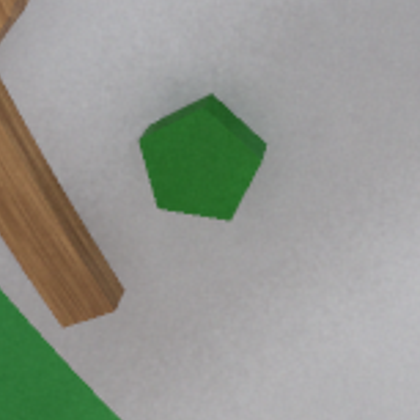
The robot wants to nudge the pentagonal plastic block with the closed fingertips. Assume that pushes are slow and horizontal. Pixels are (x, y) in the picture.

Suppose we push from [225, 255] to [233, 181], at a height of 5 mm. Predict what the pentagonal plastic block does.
It slides, and turns counterclockwise by about 20° (seen from above).
